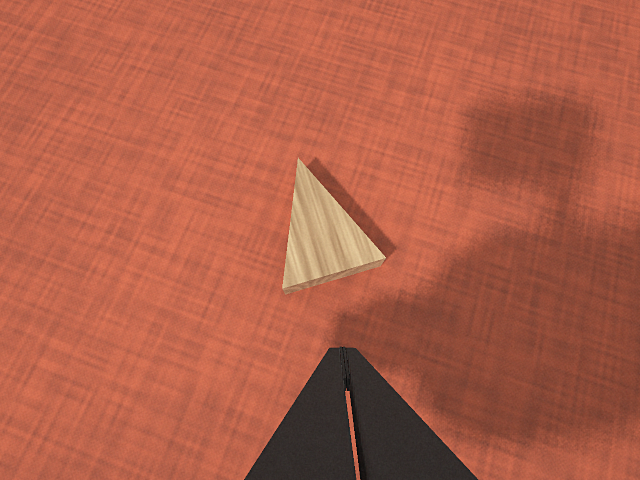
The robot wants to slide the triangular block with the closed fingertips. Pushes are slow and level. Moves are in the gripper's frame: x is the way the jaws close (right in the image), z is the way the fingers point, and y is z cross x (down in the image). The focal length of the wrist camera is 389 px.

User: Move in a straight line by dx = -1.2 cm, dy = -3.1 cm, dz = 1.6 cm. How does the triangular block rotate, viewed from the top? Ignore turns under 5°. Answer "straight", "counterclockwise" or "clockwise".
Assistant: clockwise
